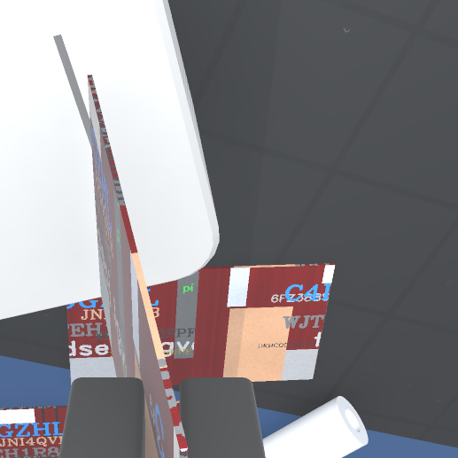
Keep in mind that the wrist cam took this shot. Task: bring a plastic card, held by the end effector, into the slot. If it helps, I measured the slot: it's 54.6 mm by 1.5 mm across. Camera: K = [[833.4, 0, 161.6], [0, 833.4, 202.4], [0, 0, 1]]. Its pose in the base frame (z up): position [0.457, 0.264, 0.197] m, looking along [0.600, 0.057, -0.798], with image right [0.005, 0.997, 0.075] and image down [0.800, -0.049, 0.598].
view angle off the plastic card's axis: 35.2 deg
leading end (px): x=96, y=193
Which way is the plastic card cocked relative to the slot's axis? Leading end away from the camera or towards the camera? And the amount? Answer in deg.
away, 1.3 deg
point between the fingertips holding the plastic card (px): x=162, y=428
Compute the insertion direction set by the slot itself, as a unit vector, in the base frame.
[0.00, 0.00, -1.00]
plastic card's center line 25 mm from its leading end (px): x=113, y=271
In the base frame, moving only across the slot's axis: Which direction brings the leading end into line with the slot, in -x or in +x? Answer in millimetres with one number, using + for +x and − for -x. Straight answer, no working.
-7
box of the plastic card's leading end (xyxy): [87, 80, 104, 288]
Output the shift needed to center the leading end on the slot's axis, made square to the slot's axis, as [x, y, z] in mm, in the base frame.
[-7.4, 0.7, 0.0]
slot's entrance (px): x=97, y=155
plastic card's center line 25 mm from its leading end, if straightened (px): x=98, y=275
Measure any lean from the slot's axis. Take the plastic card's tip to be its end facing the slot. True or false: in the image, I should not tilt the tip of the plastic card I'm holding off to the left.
True
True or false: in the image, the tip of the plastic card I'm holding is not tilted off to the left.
False
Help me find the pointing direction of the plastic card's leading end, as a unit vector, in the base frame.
[0.02, -0.11, -0.99]
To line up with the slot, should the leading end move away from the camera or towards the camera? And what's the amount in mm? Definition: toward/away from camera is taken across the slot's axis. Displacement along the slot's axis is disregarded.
towards, 7 mm
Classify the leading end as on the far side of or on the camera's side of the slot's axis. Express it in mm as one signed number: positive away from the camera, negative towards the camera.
7
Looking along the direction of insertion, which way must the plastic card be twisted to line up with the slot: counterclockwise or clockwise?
counterclockwise
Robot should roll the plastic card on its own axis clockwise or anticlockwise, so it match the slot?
anticlockwise
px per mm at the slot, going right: 5.0
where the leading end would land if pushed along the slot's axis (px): x=96, y=185
